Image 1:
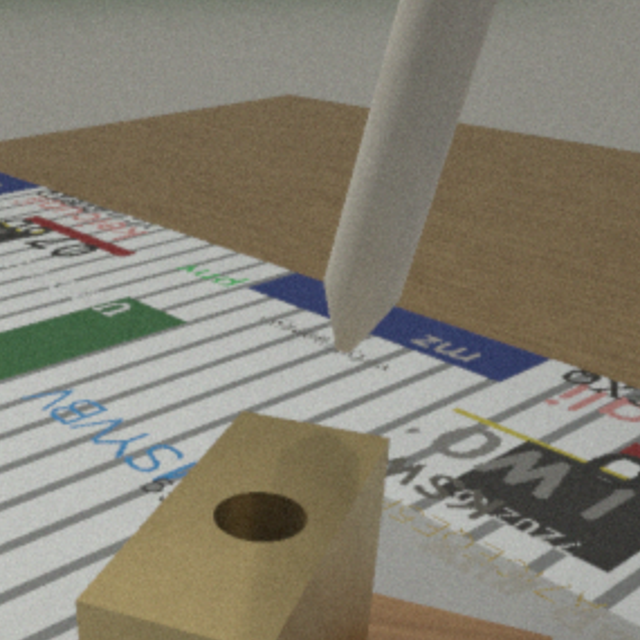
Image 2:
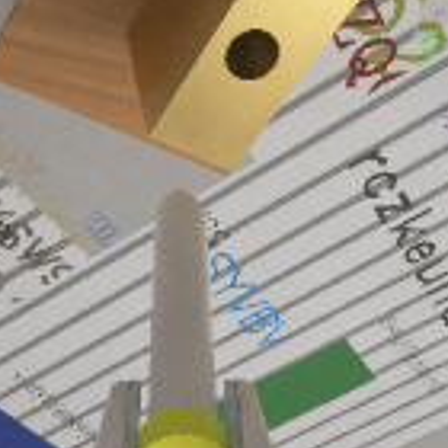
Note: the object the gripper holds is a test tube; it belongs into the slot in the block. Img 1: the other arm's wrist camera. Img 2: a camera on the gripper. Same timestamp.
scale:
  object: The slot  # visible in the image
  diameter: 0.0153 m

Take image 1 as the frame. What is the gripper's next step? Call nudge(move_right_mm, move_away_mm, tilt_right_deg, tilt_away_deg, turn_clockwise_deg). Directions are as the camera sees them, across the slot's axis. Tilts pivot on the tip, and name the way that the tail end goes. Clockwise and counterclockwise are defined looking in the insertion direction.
nudge(-12.5, -38.1, -10, 7, 0)
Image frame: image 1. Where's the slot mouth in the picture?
(260, 516)
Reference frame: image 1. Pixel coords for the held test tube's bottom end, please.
(344, 347)
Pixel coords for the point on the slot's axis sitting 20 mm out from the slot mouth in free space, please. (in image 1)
(264, 404)
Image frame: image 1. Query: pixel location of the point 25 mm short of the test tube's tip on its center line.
(381, 222)
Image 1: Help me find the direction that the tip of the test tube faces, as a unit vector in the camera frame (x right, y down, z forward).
[-0.14, 0.77, 0.63]
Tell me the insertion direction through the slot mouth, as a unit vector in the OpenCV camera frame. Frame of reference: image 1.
[0.02, 0.86, 0.51]
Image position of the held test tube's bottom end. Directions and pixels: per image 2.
(180, 193)
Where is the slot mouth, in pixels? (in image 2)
(252, 55)
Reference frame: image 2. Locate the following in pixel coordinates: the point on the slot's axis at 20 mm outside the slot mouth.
(268, 95)
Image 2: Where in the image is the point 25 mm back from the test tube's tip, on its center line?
(180, 240)
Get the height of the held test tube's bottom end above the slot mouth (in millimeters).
14.0
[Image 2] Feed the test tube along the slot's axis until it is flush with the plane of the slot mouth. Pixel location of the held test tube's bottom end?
(172, 164)
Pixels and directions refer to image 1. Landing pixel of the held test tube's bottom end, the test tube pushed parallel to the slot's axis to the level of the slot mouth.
(338, 415)
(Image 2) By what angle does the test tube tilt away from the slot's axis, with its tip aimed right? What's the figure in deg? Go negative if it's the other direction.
5
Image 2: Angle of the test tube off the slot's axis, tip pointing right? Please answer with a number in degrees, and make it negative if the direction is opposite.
5
